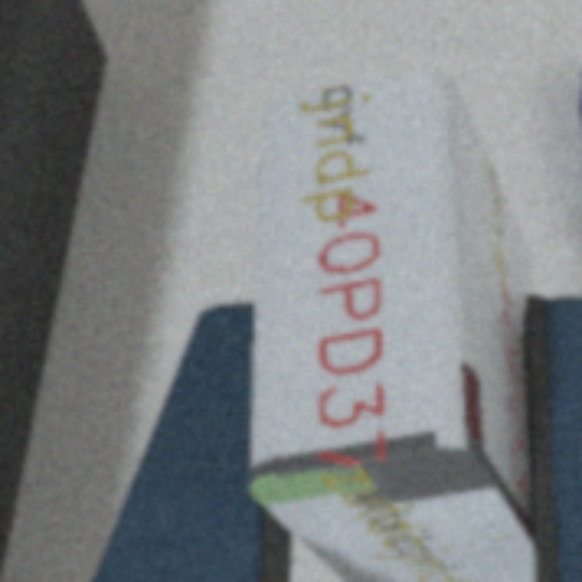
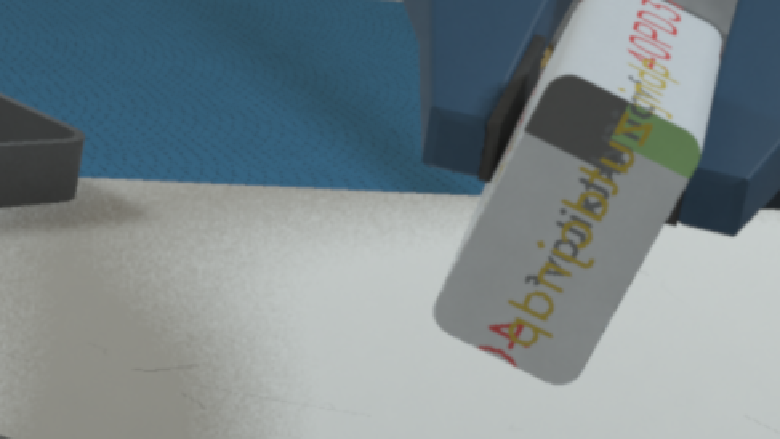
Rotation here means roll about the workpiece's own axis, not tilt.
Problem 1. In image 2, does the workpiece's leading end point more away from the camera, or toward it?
toward
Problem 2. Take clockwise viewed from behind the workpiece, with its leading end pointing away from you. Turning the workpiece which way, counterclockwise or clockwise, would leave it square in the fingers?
clockwise
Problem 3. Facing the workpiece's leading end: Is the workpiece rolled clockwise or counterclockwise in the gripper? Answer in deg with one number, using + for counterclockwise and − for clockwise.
-15
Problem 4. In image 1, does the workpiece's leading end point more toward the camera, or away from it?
away
